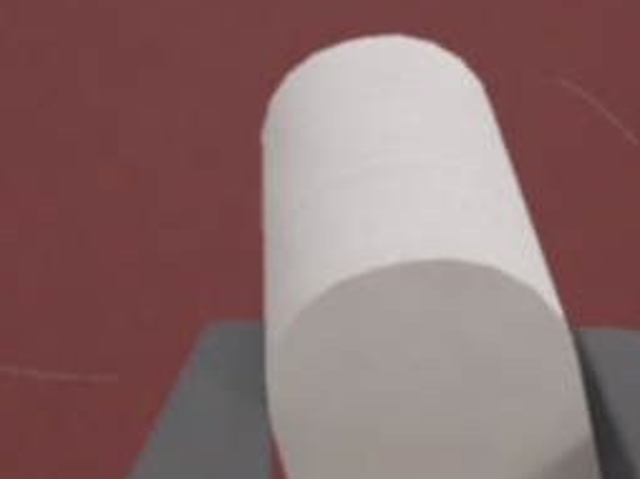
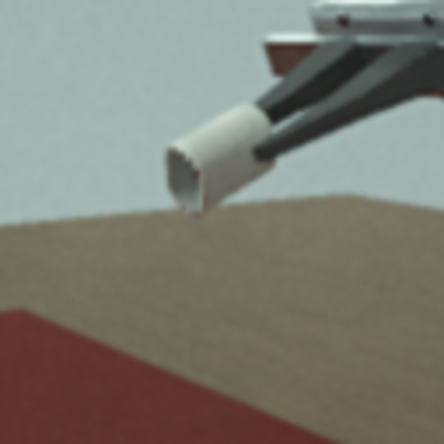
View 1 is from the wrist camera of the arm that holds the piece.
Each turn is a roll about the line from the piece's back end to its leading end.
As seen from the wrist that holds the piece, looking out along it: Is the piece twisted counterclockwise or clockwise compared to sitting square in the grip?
Counterclockwise
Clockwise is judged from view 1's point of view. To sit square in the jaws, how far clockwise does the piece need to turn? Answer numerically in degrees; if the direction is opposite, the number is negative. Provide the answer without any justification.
15.0
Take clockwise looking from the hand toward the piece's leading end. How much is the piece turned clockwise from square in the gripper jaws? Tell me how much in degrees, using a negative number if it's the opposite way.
-15.0
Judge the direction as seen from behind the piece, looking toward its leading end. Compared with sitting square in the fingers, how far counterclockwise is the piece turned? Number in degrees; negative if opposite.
15.0
